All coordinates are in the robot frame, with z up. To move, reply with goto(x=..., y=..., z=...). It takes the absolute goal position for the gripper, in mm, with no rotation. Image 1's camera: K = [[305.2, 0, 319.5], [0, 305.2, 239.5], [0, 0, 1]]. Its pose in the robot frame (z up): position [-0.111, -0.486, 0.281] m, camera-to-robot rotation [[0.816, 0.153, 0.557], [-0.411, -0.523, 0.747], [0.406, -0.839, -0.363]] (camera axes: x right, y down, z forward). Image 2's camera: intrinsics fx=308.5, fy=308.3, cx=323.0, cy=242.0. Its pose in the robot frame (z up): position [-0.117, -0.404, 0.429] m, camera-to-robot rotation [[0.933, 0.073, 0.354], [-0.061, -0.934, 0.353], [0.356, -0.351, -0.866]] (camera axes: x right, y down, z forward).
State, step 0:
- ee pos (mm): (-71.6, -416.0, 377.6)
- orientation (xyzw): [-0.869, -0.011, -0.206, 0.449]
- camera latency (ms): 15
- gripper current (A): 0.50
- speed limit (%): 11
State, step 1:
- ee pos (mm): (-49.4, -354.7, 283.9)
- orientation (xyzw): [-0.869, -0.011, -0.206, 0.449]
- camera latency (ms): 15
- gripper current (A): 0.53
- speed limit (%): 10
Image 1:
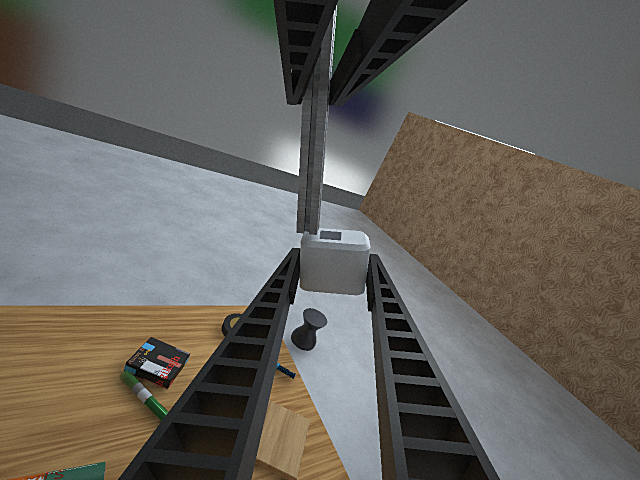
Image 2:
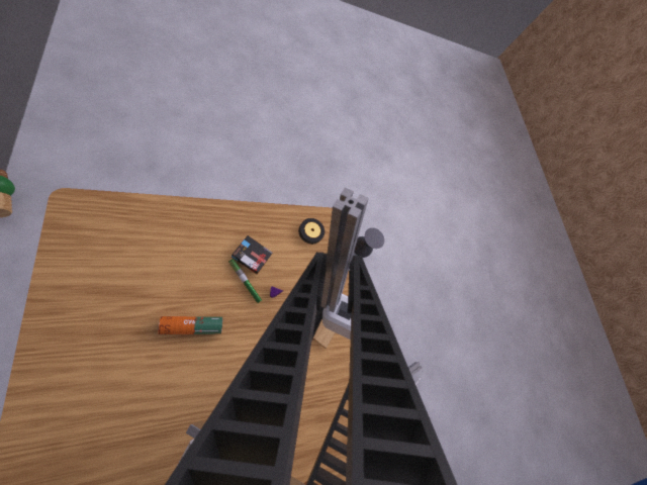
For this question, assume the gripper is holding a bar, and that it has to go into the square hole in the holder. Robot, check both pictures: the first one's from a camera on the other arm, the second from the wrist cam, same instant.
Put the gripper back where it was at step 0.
goto(x=-71.6, y=-416.0, z=377.6)
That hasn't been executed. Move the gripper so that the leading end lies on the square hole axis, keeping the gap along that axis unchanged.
goto(x=-40.0, y=-359.5, z=288.0)
